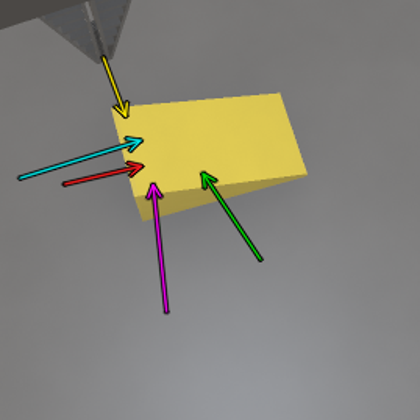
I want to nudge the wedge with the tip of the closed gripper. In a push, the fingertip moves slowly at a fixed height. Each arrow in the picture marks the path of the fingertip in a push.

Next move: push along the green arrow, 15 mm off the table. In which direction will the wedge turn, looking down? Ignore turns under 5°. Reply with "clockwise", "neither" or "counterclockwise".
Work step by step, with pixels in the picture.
The push goes from (260, 259) to (203, 173).
In the picture, it goes mostly up.
The center of mass is at (189, 153).
The push's line passes through the center of mass.
Pushing up, through the center of mass, slides it with almost no turn.
Answer: neither
